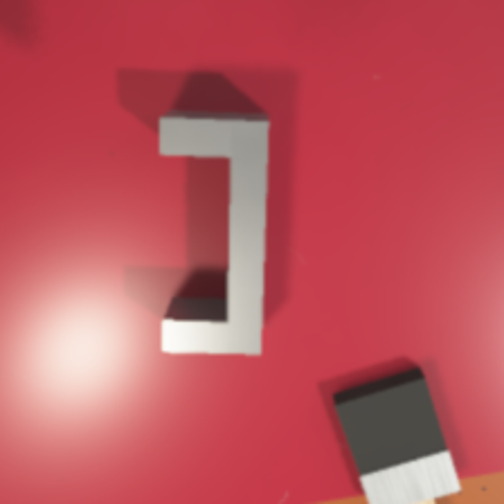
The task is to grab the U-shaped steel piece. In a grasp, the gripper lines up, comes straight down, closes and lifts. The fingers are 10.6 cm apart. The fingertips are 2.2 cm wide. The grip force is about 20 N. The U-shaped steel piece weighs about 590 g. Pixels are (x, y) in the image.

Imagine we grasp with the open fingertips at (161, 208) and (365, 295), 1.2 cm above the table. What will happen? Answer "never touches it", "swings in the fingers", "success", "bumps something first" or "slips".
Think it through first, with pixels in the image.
Way in: clear.
The fingers overlap it by 1.7 cm from their tips.
Width at the pads: 2.3 cm
Once gripped, the pads press on it head-on.
Weight: about 590 g
Center of mass: (230, 233), 1.0 cm horizontally from the middle of where it's gripped
The pads can hold that.
Answer: success
